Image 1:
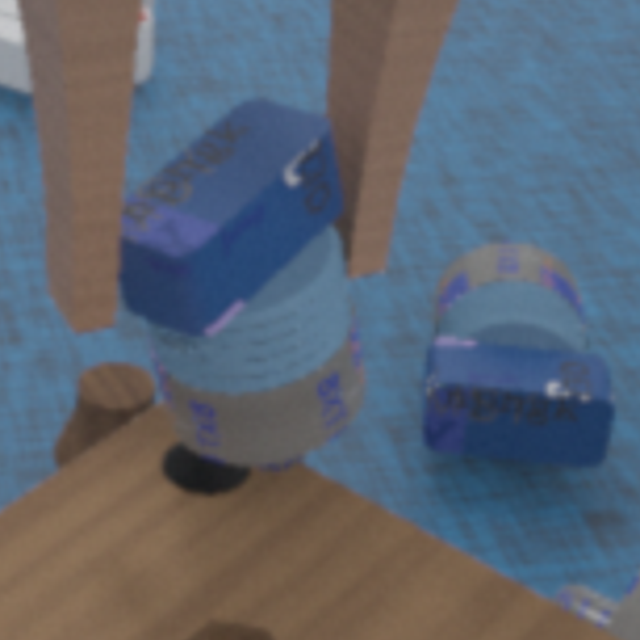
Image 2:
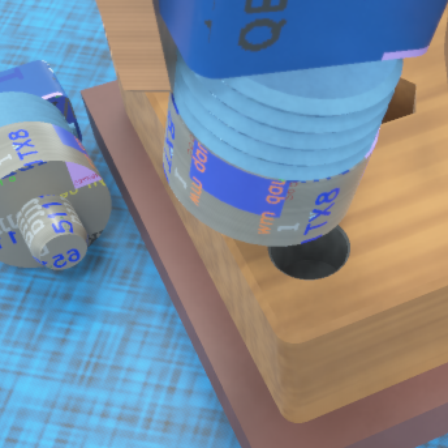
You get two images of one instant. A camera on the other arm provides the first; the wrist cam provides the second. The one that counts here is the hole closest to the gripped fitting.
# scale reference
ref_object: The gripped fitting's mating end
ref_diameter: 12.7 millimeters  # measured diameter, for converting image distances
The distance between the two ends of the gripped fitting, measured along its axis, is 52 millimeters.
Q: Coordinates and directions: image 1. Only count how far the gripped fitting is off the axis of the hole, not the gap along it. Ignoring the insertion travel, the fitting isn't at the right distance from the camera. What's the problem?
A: It's too far from the camera.
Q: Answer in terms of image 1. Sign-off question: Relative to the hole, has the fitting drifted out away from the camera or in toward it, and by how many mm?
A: Out away from the camera, 1.8 mm
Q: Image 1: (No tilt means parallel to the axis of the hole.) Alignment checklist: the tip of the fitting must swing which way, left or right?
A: left
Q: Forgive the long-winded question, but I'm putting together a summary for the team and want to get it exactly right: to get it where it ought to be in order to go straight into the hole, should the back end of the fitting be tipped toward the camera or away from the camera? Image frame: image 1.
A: Away
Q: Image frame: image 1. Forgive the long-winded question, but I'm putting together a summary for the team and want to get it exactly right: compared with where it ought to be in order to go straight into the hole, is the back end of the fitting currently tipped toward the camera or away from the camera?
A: Toward
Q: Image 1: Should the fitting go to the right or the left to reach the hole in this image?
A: The left
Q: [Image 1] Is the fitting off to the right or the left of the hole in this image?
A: The right
